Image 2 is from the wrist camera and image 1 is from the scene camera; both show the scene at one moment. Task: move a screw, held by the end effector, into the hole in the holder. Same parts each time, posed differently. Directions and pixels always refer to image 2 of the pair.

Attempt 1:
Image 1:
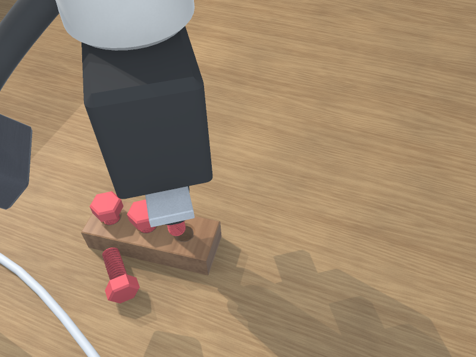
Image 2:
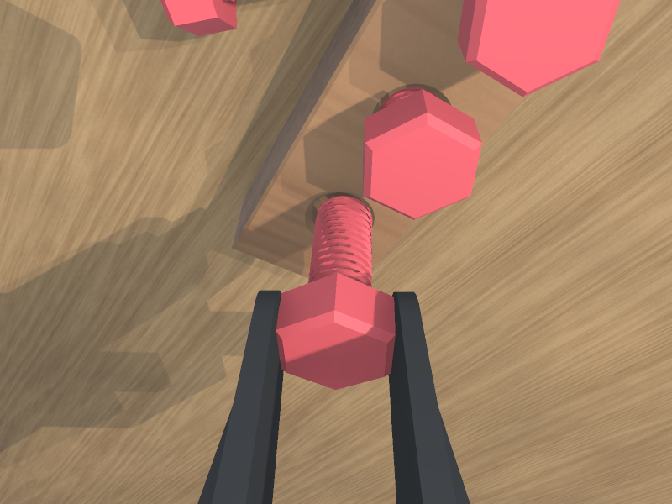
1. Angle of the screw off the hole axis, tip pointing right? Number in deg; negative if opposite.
2
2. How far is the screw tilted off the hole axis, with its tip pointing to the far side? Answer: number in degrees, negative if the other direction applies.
0
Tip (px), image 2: (344, 216)
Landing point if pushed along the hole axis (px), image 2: (344, 203)

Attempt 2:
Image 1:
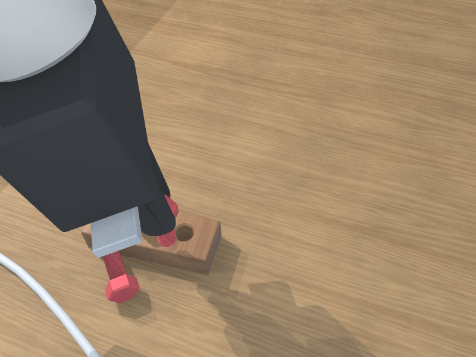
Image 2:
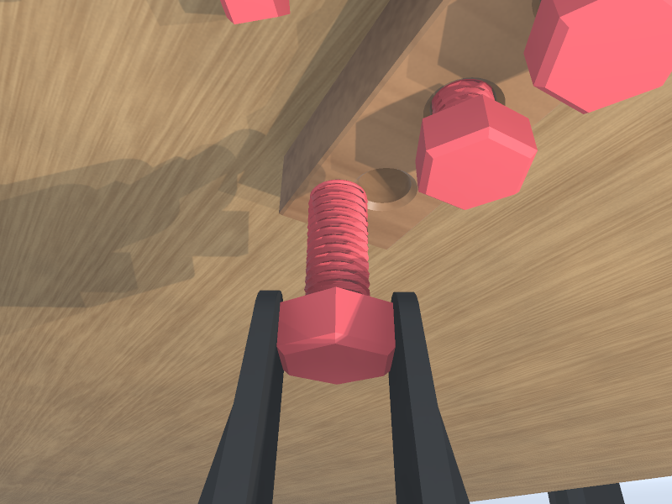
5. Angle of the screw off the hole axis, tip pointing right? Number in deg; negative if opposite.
0
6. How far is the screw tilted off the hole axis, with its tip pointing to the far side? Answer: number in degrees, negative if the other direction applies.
0
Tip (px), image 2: (338, 197)
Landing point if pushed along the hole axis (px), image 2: (338, 155)

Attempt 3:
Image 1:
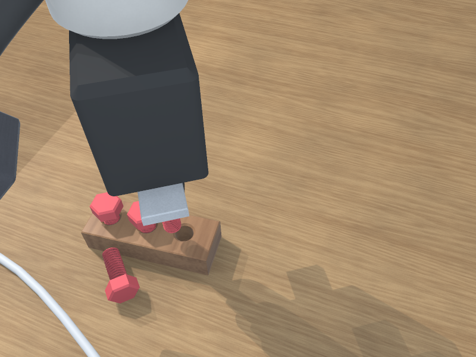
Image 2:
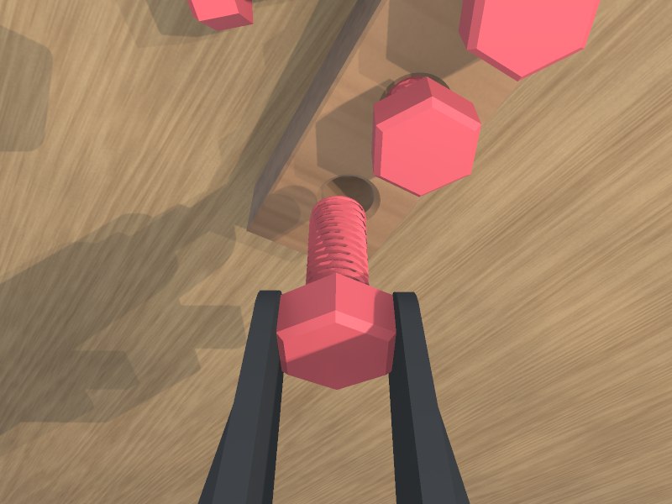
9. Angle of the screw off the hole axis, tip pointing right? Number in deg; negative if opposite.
1
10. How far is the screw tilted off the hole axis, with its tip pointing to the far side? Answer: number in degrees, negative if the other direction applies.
0
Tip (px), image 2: (338, 216)
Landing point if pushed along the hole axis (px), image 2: (337, 178)

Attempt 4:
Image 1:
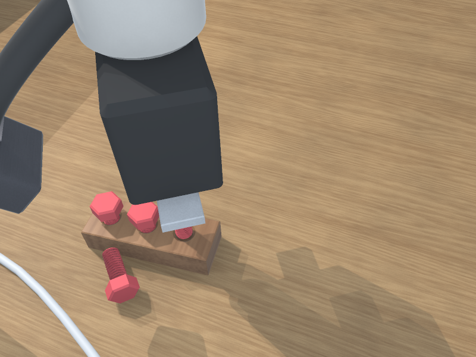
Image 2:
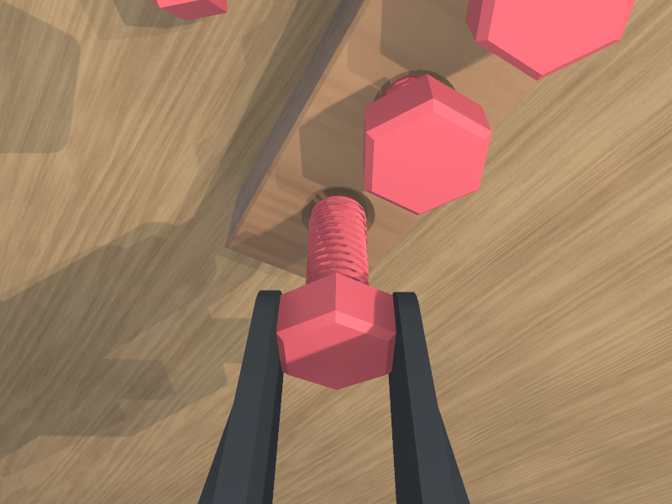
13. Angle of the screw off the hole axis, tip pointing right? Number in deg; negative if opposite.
0
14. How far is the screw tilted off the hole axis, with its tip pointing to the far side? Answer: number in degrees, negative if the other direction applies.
0
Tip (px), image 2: (338, 216)
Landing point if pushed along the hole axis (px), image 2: (338, 215)

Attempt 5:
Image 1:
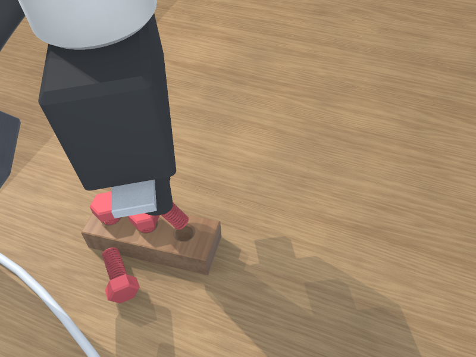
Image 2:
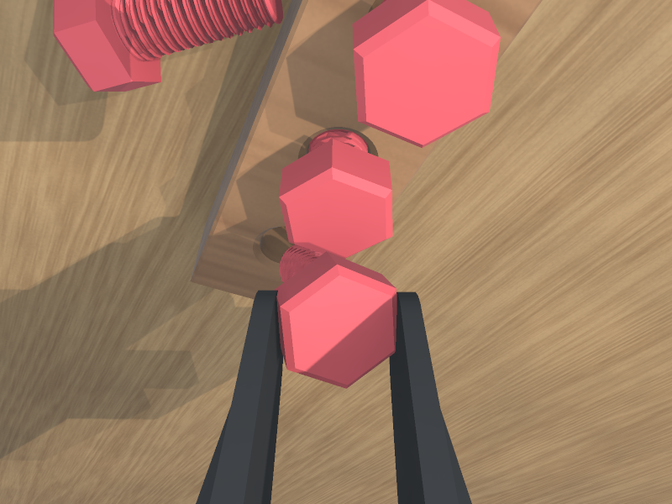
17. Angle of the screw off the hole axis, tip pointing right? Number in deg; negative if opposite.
-10
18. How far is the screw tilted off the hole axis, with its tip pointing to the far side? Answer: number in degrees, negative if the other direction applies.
33
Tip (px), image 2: (305, 266)
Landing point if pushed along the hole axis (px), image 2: (306, 249)

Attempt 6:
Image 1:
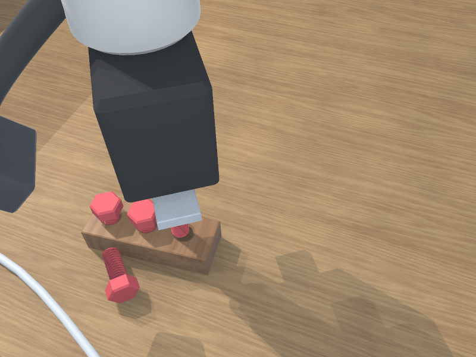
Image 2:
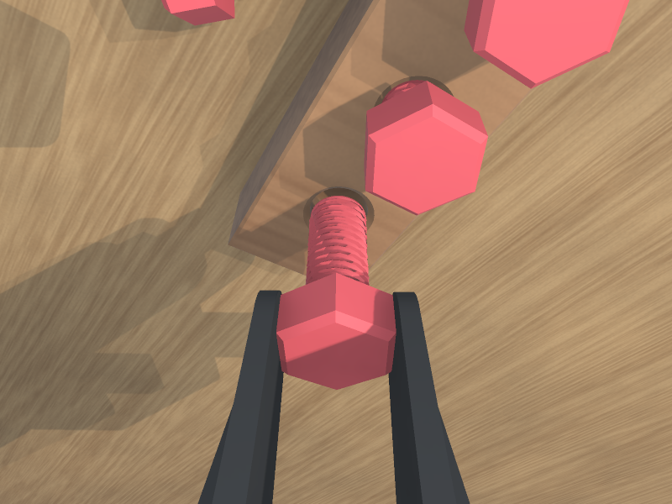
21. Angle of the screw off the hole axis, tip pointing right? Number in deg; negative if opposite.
0
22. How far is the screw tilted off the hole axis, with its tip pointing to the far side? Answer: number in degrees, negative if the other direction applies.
0
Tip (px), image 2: (338, 216)
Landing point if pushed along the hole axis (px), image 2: (338, 207)
